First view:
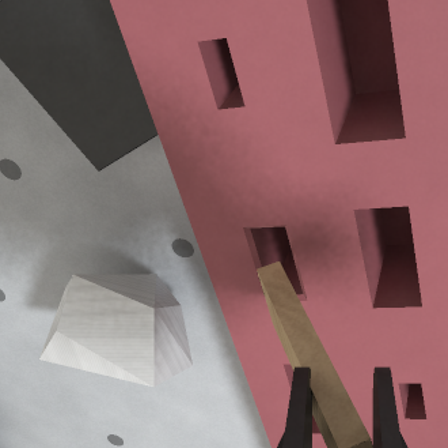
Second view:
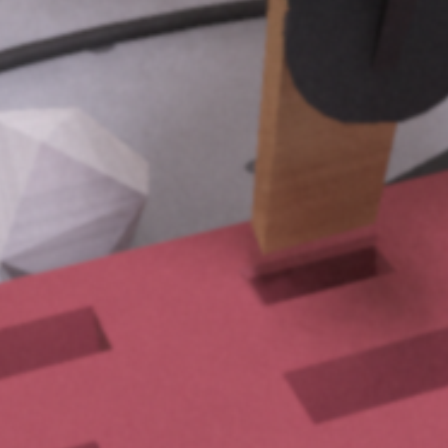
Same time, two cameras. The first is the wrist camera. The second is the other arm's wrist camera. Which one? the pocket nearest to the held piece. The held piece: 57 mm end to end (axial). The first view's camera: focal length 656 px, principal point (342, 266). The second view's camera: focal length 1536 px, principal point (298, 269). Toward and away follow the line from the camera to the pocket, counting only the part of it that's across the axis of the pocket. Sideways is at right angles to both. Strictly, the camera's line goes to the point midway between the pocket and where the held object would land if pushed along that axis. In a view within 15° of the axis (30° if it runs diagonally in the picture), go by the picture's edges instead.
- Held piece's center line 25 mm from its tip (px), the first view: (307, 359)
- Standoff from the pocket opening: 9.8 mm

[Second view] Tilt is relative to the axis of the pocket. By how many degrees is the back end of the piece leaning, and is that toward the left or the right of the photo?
7°, toward the right.

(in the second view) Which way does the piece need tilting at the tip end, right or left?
Right

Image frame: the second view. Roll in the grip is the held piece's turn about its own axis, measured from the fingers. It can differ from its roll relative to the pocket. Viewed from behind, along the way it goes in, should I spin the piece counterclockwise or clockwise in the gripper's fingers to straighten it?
clockwise
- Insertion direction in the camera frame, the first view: [0.18, -0.59, 0.79]
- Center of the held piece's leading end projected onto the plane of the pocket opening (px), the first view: (285, 269)
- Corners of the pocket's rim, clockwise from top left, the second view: (247, 271), (374, 238), (397, 266), (266, 301)
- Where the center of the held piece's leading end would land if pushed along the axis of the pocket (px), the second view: (317, 278)

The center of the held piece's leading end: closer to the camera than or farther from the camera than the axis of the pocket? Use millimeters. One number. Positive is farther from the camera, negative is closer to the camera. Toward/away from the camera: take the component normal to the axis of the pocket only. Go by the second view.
-2.6
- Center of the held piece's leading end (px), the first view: (276, 293)
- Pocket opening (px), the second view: (322, 269)

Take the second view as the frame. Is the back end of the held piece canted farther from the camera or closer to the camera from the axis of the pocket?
Closer
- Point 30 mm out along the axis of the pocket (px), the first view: (241, 346)
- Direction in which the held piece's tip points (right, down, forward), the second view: [-0.07, 0.48, 0.88]
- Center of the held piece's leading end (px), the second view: (313, 223)
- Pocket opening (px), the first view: (276, 265)
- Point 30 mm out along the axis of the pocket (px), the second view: (308, 91)

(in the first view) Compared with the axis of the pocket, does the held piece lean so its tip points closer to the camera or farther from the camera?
Farther

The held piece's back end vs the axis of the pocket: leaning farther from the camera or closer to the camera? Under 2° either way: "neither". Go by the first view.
Closer
